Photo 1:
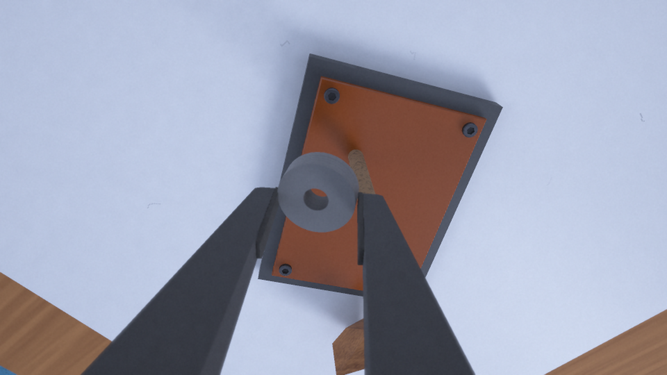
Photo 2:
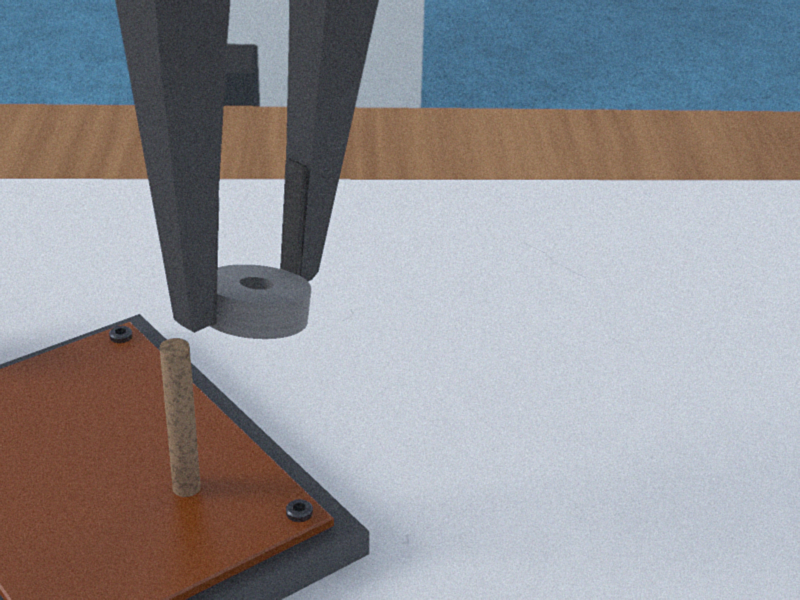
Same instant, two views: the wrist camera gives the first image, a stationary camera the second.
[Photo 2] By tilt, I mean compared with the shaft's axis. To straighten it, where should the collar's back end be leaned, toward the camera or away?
It should be leaned toward the camera.
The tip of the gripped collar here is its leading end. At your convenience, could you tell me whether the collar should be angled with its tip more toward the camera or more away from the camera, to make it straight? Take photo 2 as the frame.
Away
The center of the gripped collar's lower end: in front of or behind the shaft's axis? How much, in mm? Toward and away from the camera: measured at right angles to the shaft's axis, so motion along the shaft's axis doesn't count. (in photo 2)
behind, 4 mm
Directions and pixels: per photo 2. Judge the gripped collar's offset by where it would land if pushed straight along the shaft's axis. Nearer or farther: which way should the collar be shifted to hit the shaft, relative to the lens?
Nearer
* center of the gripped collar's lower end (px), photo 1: (321, 186)
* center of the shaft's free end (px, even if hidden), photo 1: (368, 204)
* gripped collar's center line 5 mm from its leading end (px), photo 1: (318, 194)
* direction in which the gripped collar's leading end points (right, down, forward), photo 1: [0.18, -0.50, 0.85]
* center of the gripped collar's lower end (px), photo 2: (253, 318)
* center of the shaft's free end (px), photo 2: (174, 346)
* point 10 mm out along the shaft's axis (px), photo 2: (171, 307)
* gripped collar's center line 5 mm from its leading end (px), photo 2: (255, 296)
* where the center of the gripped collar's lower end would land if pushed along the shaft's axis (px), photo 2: (254, 329)
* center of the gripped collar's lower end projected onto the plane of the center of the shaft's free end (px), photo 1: (321, 181)
